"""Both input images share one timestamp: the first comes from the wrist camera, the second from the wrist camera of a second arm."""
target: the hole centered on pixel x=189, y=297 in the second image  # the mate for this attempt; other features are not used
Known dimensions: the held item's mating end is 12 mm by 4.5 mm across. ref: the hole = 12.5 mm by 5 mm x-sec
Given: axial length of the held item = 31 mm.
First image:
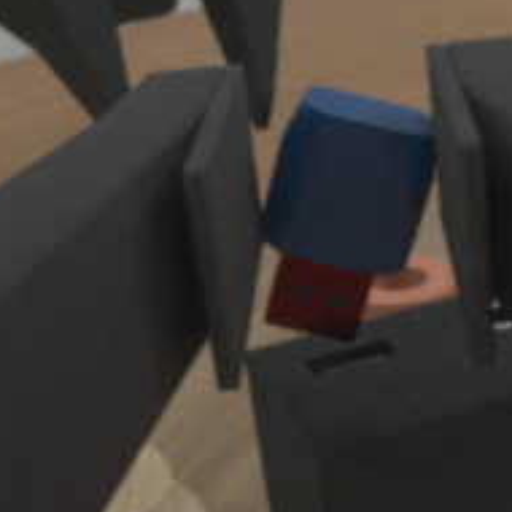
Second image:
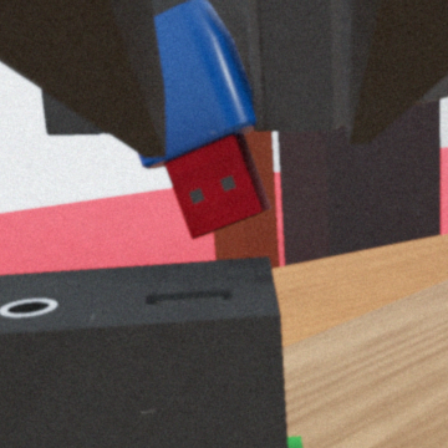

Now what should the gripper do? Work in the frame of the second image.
Tilt the held item's top 16° right and 15° closer to the camera, pivoting on its leading end. Turn it 21° counterclockwise, as seen from its top. Shift the held item 7 mm left and 5 mm closer to the camera. Then push it straight in.
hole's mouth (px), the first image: (351, 357)
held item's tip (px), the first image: (309, 325)
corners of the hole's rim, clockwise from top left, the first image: (302, 361), (386, 338), (400, 352), (314, 376)
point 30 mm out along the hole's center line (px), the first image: (327, 150)
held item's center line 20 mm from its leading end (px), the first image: (348, 191)
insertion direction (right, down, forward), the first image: [0.10, 0.96, 0.25]
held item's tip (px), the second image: (231, 225)
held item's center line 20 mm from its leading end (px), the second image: (184, 96)
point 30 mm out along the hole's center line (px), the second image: (170, 84)
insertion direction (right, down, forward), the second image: [0.06, 0.95, 0.29]
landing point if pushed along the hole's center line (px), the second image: (236, 283)
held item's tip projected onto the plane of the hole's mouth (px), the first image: (317, 385)
